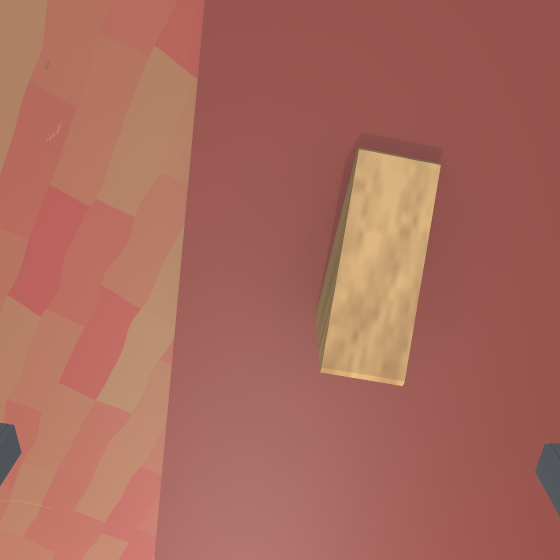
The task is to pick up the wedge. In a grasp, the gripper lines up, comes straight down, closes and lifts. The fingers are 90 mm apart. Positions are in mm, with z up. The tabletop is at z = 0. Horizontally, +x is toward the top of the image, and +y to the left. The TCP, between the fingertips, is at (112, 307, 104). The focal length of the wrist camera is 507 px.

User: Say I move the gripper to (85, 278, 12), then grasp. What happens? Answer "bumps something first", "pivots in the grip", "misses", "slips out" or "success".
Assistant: success

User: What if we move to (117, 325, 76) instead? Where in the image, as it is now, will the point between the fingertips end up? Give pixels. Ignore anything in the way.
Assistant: (199, 336)

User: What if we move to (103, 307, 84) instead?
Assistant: (280, 411)

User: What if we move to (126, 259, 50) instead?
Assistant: (473, 255)

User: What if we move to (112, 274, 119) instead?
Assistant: (503, 526)

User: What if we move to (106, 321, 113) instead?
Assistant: (191, 516)
